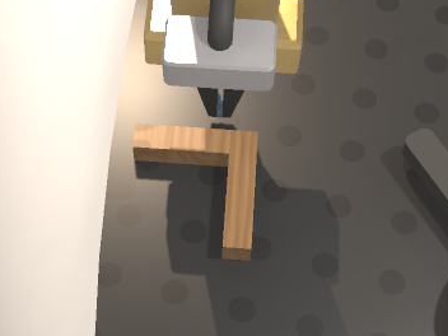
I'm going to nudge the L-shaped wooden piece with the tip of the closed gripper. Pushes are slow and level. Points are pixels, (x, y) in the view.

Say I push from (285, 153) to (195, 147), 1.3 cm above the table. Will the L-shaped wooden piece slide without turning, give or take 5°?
No.
